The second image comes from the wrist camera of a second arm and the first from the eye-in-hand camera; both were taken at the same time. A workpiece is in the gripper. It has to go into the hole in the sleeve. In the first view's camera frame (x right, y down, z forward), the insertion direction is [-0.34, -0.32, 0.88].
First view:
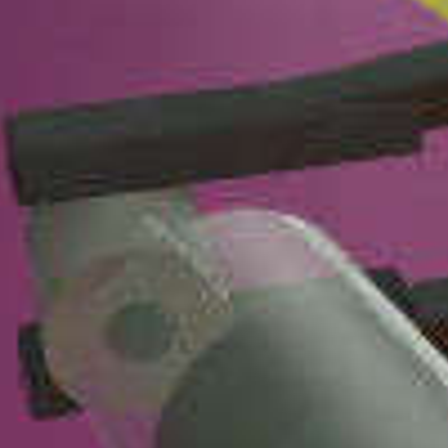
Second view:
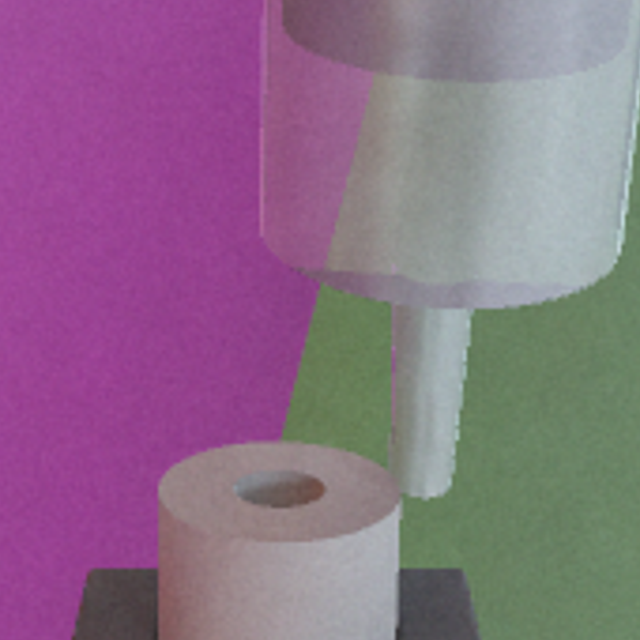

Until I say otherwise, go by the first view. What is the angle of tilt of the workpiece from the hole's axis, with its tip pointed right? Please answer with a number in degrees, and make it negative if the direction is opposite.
-11

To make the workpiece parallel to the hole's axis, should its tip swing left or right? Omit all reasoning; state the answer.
right

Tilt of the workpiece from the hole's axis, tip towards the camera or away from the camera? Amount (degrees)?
towards, 2°

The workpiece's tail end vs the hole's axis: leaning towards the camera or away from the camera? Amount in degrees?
away, 2°

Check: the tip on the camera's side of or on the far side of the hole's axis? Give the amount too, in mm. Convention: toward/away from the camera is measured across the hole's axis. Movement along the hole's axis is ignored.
camera's side, 9.8 mm

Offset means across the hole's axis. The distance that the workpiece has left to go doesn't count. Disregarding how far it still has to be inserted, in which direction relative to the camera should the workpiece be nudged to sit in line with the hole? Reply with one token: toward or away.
away
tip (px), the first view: [143, 240]
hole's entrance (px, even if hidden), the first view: [140, 333]
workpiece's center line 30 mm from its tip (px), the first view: [269, 404]
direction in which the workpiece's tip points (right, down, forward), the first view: [-0.51, -0.30, 0.81]
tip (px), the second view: [420, 479]
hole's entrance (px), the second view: [279, 488]
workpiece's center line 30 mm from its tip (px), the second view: [448, 82]
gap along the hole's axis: 1.0 mm
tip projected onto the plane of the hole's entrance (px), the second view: [419, 492]
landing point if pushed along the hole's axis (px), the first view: [142, 235]

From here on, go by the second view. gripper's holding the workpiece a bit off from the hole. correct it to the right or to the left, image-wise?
to the left

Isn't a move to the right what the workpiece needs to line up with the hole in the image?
No
